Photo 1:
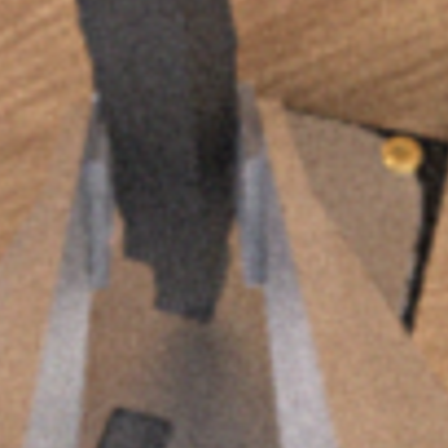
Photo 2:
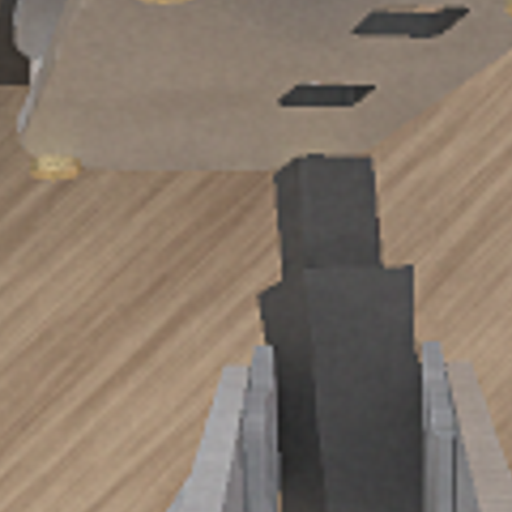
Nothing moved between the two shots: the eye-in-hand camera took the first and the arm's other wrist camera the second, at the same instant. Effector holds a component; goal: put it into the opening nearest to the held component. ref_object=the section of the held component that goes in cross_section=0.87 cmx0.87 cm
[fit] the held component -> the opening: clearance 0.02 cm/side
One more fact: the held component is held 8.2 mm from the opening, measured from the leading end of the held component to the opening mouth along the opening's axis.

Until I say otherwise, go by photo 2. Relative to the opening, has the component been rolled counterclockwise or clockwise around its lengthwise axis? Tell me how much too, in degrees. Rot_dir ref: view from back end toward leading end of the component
clockwise, 3°
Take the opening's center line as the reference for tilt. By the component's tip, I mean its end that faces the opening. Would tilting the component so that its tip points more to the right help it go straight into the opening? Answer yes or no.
yes
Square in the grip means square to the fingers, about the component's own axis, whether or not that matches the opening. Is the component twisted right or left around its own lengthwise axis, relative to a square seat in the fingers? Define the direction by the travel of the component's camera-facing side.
right
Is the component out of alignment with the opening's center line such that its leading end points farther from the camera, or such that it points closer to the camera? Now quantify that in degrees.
farther, 1°
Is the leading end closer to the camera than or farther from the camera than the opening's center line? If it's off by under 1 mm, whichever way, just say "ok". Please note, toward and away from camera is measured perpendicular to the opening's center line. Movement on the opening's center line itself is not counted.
closer
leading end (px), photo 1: (193, 276)
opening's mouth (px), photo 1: (190, 291)
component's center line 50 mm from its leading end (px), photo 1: (160, 15)
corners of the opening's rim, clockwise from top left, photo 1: (170, 259), (228, 273), (210, 323), (150, 309)
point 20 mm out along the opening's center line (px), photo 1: (183, 205)
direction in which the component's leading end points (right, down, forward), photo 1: [0.09, 0.66, 0.75]
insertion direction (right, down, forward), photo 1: [0.06, 0.67, 0.74]
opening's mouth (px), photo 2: (325, 95)
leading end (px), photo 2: (322, 164)
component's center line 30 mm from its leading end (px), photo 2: (348, 448)
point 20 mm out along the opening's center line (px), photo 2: (336, 279)
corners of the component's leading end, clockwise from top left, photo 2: (272, 174), (298, 154), (373, 154), (344, 174)
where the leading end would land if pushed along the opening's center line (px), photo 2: (318, 88)
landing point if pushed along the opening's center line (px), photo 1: (195, 309)
